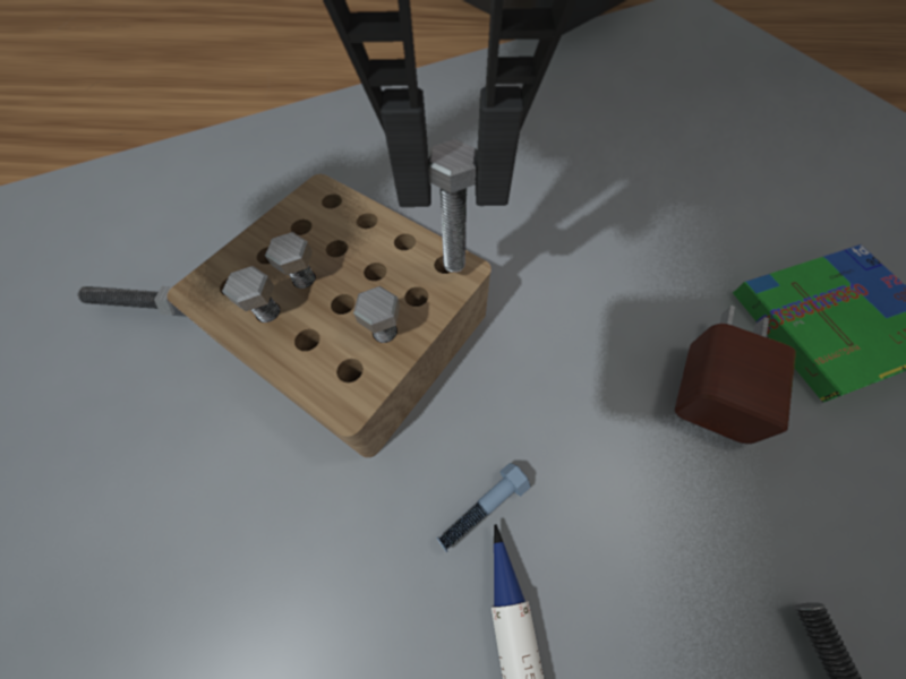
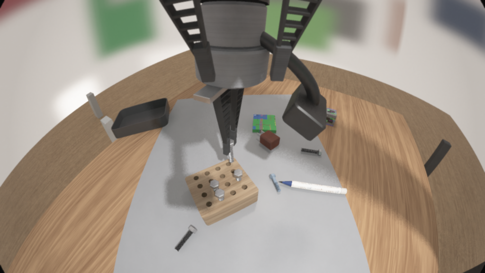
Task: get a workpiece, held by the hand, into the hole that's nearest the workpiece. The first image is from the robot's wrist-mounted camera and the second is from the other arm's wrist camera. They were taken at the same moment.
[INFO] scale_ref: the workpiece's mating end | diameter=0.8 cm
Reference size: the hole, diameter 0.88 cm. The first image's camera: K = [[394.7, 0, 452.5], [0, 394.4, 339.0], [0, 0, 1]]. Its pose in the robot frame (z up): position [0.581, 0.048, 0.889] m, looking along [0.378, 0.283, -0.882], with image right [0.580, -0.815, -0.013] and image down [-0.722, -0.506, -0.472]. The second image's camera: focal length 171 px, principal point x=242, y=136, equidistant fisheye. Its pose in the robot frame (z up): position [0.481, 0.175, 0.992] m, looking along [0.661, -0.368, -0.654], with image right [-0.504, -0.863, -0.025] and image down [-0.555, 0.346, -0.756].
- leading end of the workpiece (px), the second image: x=231, y=161
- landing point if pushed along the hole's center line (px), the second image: x=231, y=163
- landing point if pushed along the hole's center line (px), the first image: x=454, y=274
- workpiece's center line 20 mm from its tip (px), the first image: x=454, y=223
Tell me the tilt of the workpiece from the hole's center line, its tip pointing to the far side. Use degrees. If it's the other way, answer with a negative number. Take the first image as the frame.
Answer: 0
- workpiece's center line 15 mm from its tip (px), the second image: x=230, y=155
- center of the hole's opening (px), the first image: x=445, y=264
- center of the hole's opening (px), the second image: x=228, y=164
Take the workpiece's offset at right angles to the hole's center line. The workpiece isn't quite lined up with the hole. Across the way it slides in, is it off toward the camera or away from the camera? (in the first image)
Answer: toward
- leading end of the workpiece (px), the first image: x=454, y=264
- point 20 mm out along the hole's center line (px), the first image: x=443, y=226
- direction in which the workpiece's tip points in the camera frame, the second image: [0.02, 0.76, 0.65]
